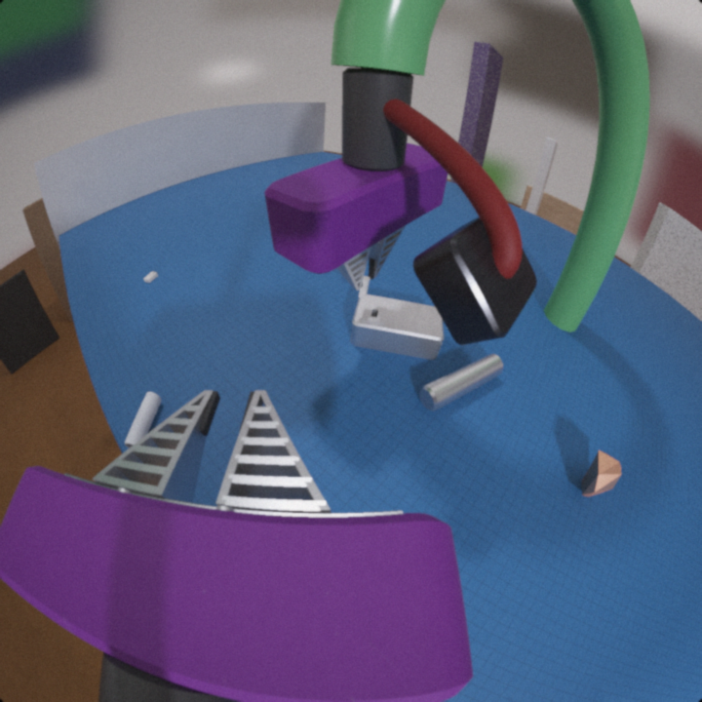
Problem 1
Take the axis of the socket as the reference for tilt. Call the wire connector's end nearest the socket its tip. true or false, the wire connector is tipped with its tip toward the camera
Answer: true

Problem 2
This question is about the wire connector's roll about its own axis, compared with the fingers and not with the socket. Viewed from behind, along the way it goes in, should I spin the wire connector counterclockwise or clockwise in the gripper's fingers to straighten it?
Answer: clockwise

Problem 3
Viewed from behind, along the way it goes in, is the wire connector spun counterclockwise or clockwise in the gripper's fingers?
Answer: counterclockwise

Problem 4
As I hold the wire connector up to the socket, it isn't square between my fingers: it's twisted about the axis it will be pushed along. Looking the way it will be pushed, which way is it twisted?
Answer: Counterclockwise

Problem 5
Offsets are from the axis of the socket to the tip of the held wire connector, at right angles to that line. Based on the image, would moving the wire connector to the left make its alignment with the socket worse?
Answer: Yes

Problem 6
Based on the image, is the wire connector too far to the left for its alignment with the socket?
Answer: Yes

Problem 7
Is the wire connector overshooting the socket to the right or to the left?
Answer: left

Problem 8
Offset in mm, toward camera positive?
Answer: -4.1 mm

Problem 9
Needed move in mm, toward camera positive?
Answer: 4.1 mm

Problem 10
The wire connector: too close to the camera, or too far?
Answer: Too far
